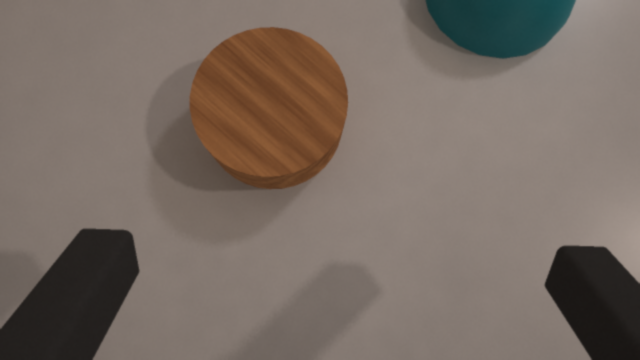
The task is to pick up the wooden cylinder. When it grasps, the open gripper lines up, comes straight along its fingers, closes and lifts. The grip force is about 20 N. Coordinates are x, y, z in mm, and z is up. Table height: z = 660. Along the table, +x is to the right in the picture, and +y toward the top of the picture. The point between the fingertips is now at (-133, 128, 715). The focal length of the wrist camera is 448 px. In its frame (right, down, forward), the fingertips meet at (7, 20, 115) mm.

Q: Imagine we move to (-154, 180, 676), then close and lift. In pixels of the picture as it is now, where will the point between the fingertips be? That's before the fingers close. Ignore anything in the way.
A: (276, 115)

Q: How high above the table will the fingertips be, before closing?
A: 16 mm

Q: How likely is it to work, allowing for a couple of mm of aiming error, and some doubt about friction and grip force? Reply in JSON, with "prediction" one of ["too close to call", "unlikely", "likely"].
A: {"prediction": "likely"}

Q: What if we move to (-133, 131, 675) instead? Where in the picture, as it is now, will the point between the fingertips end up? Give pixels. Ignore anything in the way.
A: (335, 254)

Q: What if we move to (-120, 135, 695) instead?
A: (382, 239)
